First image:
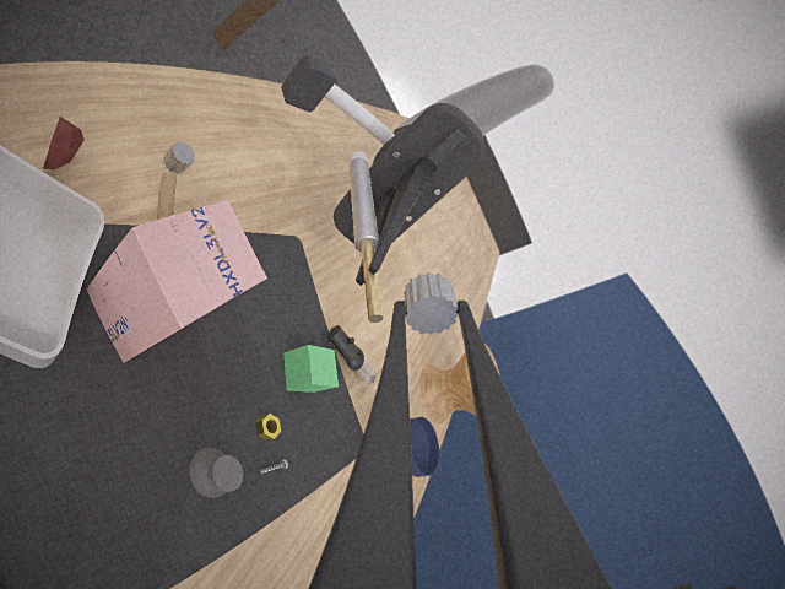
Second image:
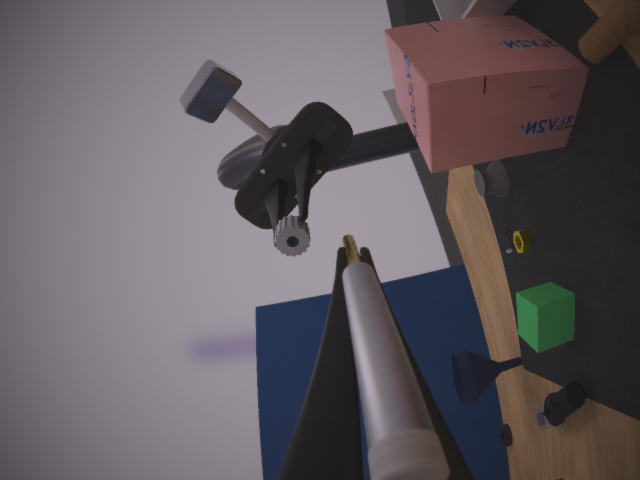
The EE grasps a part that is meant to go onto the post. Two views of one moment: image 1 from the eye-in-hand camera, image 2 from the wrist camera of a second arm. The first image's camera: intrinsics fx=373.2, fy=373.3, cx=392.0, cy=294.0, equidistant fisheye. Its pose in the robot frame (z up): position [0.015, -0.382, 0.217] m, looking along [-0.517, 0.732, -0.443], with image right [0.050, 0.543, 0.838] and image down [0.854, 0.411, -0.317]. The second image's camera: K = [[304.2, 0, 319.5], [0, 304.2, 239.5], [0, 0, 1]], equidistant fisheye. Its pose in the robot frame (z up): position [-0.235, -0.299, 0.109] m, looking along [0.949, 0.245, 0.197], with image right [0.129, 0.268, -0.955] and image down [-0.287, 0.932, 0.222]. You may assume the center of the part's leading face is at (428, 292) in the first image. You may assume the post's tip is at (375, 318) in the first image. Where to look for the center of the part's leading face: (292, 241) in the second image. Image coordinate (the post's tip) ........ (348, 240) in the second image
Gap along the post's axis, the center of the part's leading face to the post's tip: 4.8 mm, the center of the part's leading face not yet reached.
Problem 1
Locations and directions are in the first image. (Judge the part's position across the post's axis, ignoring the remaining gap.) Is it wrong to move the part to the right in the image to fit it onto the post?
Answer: Yes

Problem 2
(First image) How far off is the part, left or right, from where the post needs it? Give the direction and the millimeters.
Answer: 25.5 mm right

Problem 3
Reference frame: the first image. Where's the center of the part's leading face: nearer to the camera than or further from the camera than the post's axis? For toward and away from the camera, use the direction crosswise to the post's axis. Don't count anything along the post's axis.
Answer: nearer

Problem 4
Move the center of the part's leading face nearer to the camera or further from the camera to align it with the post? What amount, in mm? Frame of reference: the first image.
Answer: further, 20.3 mm

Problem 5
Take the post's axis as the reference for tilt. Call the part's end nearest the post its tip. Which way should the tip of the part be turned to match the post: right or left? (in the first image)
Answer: Left

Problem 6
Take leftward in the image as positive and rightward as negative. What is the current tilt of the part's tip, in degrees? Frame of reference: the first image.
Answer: -5.1°

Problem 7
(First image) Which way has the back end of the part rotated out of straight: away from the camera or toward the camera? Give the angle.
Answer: Toward the camera, 12.7°

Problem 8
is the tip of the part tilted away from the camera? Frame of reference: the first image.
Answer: yes
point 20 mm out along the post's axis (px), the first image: (380, 355)
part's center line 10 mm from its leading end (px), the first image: (430, 308)
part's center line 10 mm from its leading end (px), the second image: (292, 233)
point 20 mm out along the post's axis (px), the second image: (345, 230)
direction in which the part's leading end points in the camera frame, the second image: [0.08, 0.51, -0.86]
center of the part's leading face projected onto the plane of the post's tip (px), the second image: (291, 244)
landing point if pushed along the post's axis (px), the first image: (426, 283)

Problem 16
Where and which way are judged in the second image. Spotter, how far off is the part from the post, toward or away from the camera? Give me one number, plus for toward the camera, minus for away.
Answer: -2.3 mm

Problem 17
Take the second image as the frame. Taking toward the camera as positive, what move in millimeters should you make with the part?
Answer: 2.3 mm
